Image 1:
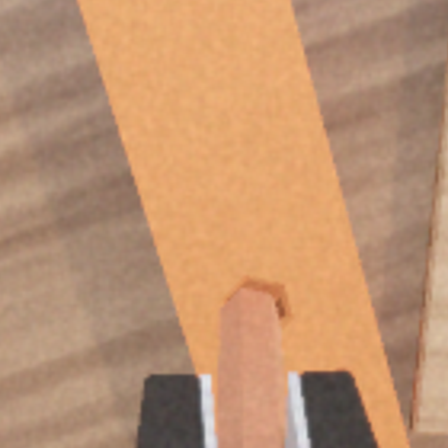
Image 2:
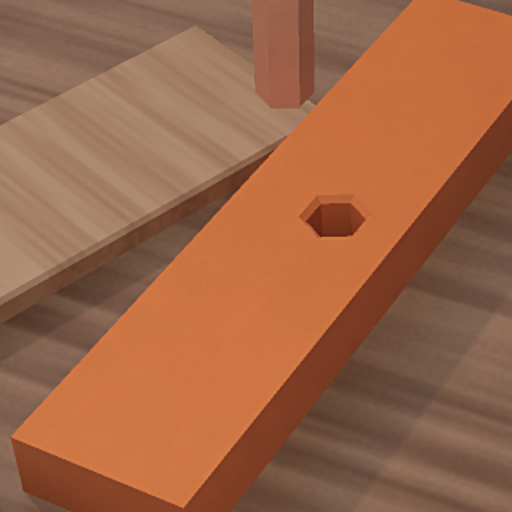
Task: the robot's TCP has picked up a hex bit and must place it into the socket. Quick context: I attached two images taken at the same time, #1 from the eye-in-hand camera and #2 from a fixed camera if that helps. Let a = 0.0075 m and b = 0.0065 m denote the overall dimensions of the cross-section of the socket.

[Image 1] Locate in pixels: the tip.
(249, 314)

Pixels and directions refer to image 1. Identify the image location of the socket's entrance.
(256, 310)

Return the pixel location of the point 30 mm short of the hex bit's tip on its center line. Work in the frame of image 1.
(253, 440)

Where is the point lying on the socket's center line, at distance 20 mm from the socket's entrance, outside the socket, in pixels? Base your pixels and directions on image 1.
(262, 373)

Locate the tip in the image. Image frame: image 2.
(284, 94)

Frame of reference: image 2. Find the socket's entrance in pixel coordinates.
(335, 215)

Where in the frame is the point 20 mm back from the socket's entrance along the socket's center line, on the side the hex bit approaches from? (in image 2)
(329, 83)

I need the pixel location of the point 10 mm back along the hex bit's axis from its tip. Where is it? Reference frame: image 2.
(283, 19)

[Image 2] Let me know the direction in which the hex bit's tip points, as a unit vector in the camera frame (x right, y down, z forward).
[-0.04, 0.71, 0.70]

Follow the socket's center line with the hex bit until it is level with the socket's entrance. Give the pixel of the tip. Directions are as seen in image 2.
(296, 253)

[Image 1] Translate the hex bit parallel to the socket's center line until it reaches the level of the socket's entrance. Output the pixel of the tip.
(243, 244)

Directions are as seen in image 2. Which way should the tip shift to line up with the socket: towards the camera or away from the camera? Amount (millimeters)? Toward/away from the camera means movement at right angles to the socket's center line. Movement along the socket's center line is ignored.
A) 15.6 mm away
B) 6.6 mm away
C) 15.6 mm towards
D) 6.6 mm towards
B

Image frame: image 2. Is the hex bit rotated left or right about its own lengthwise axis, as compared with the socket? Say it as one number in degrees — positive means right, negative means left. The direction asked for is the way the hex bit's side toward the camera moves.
1
